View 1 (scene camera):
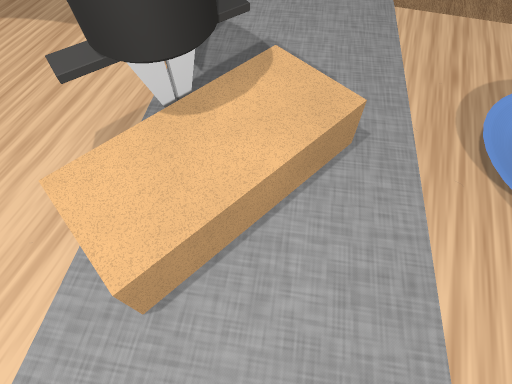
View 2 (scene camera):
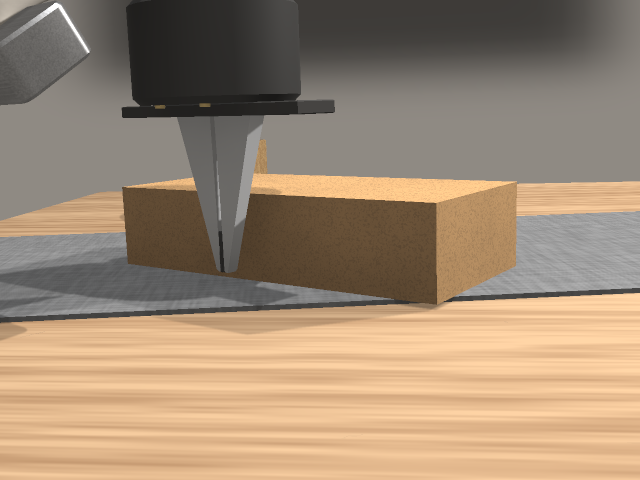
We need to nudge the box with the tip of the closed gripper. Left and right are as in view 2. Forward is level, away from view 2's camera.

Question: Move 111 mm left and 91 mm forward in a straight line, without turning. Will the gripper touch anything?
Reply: No.
